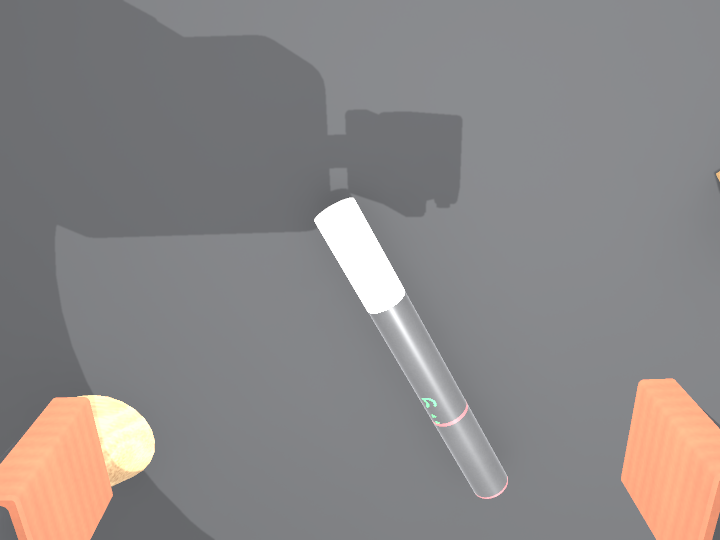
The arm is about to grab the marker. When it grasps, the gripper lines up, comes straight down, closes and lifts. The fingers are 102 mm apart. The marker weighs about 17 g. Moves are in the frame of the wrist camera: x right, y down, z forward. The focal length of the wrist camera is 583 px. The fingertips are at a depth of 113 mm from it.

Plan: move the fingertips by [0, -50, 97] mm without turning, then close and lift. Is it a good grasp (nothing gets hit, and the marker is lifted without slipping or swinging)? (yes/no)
yes
